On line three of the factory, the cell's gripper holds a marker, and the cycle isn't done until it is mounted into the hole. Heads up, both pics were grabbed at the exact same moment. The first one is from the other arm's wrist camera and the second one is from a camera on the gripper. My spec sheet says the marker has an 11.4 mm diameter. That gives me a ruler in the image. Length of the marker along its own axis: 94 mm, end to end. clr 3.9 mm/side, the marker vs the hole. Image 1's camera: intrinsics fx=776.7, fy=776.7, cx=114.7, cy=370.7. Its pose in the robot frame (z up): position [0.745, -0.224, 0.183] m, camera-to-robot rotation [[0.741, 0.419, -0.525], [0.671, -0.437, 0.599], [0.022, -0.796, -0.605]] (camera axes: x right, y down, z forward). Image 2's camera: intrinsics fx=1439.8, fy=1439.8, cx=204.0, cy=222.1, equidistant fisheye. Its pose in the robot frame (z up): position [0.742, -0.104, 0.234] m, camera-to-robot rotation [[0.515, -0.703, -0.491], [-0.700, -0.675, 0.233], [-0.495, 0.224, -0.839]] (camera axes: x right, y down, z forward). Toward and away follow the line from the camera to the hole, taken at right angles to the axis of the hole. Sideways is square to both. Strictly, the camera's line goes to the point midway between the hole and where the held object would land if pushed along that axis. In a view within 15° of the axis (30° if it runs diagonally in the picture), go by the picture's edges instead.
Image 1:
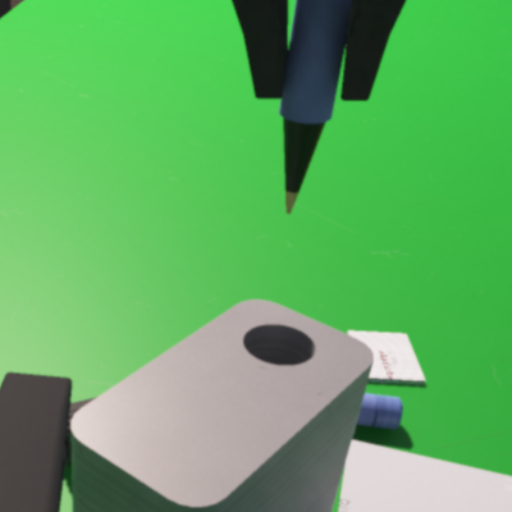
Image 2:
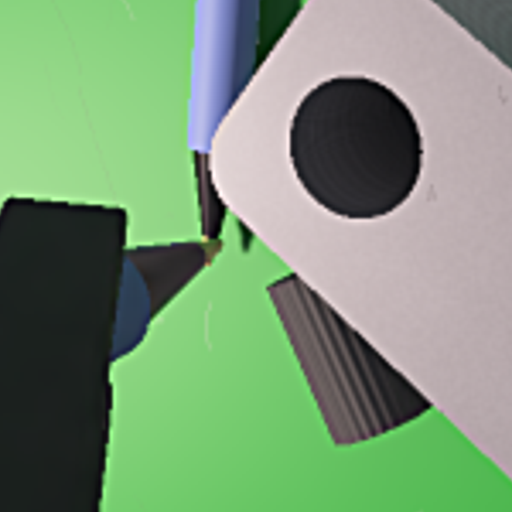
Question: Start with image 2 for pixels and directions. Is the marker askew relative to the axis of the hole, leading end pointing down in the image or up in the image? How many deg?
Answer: Down, 0.1°

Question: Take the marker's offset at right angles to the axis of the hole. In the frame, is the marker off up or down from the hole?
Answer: down

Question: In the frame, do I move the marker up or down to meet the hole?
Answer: up

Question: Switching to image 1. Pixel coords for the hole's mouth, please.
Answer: (279, 344)

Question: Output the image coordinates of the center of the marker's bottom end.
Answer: (288, 213)

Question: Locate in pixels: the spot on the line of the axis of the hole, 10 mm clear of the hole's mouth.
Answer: (284, 312)

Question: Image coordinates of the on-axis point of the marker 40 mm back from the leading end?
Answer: (319, 33)

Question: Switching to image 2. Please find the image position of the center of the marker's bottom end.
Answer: (219, 243)

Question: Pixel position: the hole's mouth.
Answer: (354, 148)

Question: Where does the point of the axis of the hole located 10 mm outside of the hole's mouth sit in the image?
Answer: (322, 162)

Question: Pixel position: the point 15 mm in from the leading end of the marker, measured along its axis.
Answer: (146, 279)

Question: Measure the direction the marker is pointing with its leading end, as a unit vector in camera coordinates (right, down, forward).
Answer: [0.50, -0.22, 0.84]

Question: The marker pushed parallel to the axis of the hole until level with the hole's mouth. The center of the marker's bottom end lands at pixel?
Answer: (360, 175)

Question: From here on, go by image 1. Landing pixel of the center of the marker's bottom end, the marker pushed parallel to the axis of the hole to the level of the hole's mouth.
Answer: (265, 345)

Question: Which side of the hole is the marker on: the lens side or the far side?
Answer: the lens side

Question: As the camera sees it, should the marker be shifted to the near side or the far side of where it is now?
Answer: the far side
